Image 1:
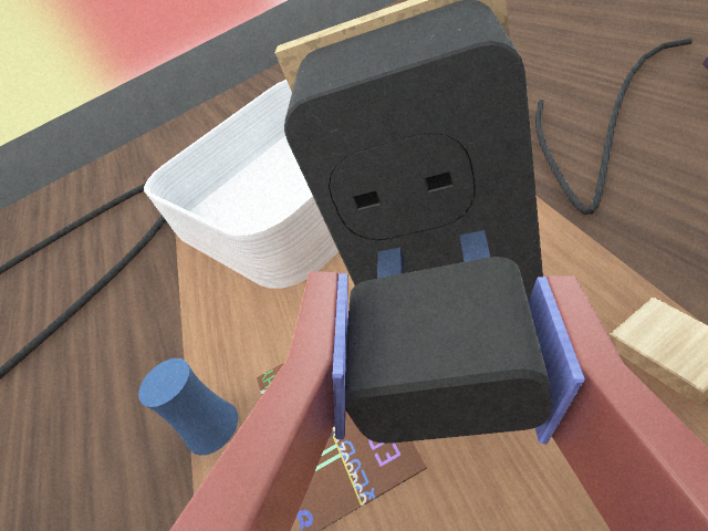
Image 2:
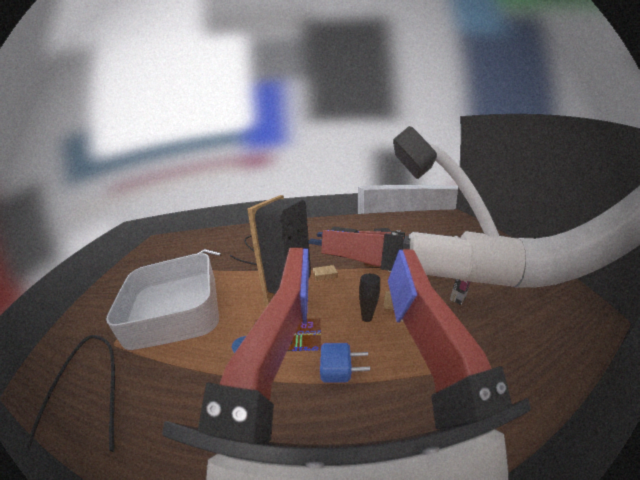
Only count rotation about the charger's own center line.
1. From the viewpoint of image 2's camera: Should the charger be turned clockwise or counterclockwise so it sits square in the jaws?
Clockwise
